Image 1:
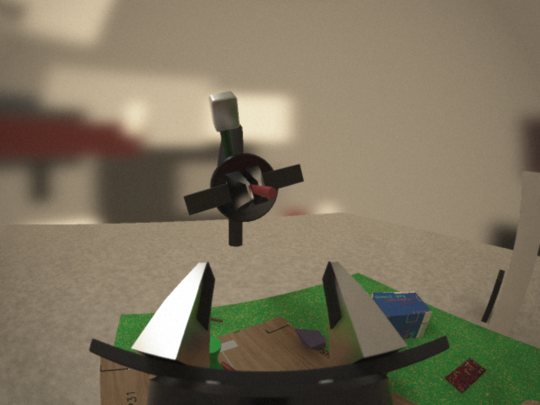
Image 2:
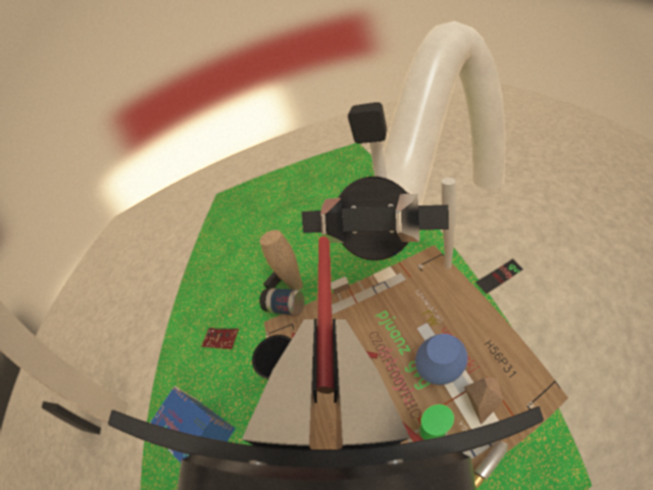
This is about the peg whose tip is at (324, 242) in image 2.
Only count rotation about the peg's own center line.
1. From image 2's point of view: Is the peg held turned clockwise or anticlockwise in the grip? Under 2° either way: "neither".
Anticlockwise
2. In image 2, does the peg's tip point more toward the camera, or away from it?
Away
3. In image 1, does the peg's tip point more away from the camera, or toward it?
Toward
